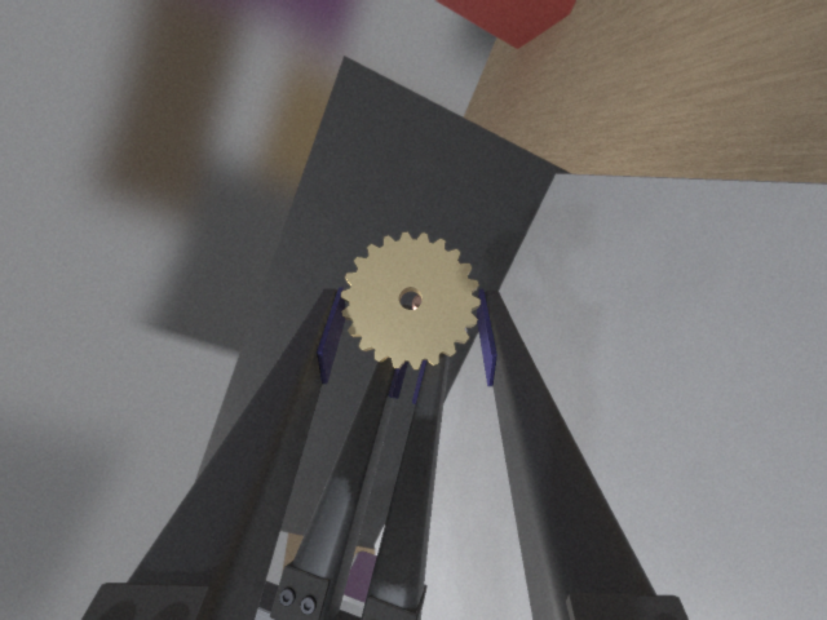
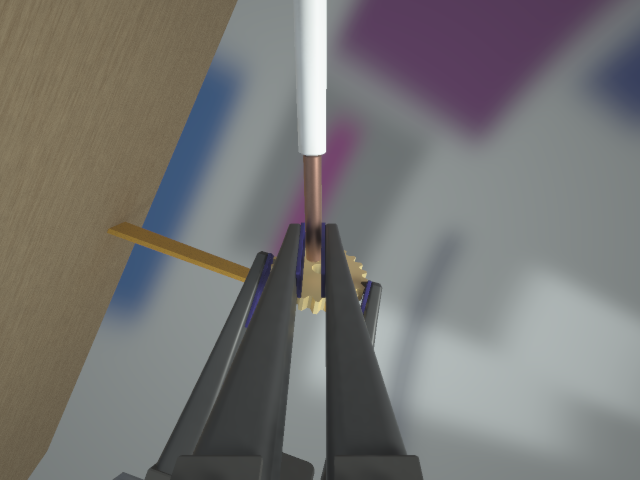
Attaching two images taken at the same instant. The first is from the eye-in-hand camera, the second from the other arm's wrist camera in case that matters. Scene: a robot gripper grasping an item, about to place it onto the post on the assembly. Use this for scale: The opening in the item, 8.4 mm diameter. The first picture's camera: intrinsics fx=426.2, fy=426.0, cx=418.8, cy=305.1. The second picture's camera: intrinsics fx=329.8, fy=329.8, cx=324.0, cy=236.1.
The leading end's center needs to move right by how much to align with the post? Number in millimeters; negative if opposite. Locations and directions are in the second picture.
-3.0

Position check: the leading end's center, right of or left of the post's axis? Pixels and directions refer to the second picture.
right

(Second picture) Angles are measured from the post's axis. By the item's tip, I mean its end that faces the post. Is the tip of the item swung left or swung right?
It's swung right.

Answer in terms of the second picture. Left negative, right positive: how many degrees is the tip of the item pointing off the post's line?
9.2°

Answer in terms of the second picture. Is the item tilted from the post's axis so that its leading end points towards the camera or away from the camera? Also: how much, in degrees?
4.8 degrees towards

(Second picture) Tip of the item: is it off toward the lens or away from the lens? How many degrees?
Toward the lens, 4.8°

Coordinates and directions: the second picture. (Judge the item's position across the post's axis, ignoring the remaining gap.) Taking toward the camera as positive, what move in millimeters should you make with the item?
-1.1 mm
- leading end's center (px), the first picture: (411, 302)
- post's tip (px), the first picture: (422, 303)
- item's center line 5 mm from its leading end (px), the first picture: (410, 299)
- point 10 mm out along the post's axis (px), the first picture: (416, 299)
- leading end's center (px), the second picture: (320, 268)
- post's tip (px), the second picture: (314, 259)
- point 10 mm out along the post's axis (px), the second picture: (314, 276)
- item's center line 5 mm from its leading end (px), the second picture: (318, 276)
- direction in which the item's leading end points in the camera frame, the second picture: [0.16, -0.84, -0.51]
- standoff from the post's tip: 4.9 mm
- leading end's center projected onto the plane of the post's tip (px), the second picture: (320, 260)
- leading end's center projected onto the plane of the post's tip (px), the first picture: (413, 304)

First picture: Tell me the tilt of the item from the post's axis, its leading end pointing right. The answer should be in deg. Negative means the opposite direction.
-10.1
